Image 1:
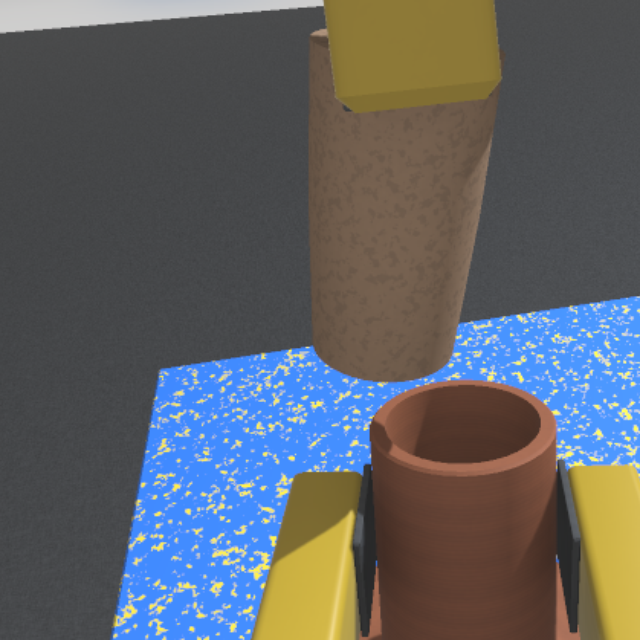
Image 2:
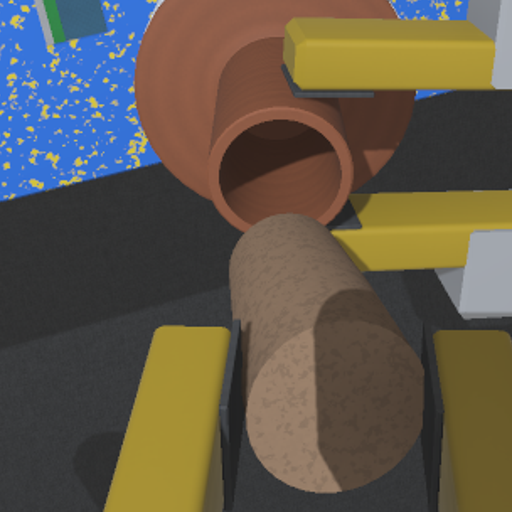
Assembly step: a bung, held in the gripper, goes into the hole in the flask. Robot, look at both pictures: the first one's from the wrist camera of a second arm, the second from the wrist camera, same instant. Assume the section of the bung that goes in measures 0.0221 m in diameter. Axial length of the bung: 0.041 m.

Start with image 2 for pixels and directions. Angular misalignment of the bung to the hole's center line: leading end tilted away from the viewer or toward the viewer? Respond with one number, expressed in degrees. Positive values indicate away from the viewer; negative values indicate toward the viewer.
7
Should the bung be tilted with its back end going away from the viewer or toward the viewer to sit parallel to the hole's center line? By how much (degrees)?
Away, 7°
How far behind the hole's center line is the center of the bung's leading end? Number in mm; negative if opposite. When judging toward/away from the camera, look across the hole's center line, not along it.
10.7
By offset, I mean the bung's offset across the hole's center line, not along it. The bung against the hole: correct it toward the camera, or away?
toward the camera
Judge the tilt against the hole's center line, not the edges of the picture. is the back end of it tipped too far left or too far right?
right
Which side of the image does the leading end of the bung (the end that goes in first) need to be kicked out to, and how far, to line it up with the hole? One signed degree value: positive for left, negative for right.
-8°
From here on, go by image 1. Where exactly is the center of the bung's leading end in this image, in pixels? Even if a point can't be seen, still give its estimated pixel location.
x=383, y=342
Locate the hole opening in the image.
x=462, y=420
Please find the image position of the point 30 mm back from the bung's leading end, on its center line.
x=400, y=133
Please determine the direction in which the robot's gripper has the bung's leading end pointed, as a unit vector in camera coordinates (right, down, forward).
[-0.10, 0.93, 0.36]
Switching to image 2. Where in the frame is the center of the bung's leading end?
x=285, y=267
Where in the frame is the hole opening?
x=280, y=176
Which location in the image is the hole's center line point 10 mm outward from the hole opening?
x=281, y=202
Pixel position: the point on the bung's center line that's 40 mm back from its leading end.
x=337, y=402
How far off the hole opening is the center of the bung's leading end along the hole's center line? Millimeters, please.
13.0 mm
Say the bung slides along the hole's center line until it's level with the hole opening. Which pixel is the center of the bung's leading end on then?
x=283, y=228
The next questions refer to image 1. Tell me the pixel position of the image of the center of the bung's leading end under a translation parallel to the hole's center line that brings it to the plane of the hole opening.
x=388, y=427
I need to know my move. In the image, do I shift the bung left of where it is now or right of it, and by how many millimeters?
Right of it, 10.7 mm
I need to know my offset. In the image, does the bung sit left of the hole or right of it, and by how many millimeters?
Left of it, 10.7 mm
